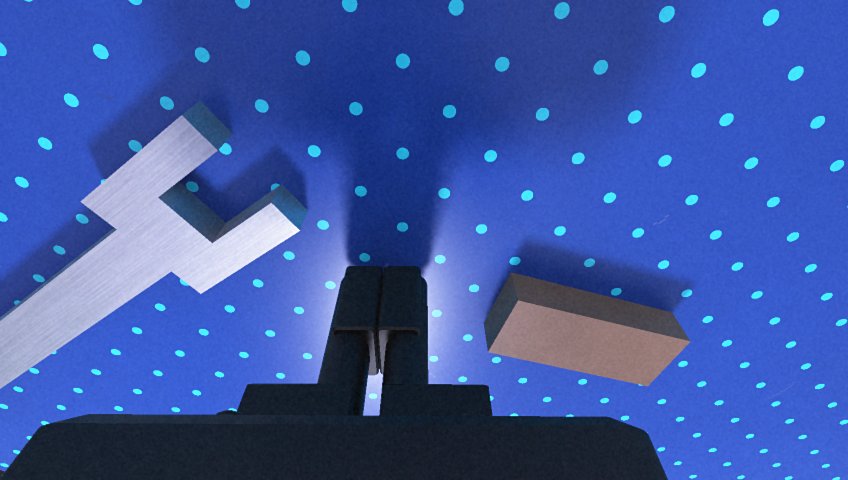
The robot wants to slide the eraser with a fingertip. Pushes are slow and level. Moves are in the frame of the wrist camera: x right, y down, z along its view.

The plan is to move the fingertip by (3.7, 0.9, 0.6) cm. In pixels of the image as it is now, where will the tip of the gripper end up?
(519, 319)

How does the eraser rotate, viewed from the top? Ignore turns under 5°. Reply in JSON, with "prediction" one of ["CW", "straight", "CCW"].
{"prediction": "straight"}
